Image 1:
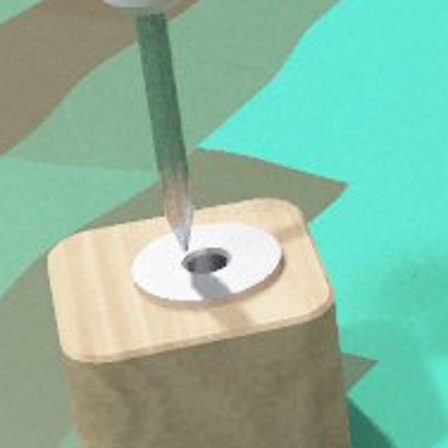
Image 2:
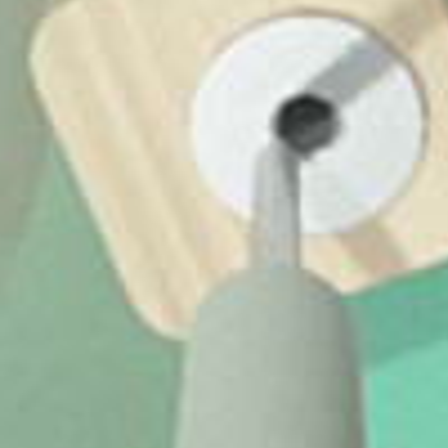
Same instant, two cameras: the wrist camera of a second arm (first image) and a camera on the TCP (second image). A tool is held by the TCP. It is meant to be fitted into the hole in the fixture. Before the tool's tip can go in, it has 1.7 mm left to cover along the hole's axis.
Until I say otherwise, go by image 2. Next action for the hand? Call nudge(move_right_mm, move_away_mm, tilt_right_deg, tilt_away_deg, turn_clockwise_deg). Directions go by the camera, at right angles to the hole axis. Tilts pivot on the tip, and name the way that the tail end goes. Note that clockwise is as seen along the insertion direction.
nudge(2.6, -0.5, 0, 2, 0)
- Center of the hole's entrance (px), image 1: [206, 260]
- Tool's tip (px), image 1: [185, 251]
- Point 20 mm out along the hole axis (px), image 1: [188, 130]
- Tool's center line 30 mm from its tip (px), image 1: [155, 49]
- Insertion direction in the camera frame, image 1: [0.05, 0.90, 0.44]
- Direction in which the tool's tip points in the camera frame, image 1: [0.06, 0.91, 0.41]
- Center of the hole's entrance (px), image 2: [306, 126]
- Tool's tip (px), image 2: [276, 140]
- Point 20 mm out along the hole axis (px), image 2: [311, 223]
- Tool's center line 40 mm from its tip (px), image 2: [273, 352]
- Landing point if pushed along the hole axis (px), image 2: [276, 133]
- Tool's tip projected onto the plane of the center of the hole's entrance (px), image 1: [186, 262]
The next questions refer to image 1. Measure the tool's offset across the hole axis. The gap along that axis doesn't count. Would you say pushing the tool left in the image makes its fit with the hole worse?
Yes
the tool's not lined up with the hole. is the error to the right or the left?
to the left
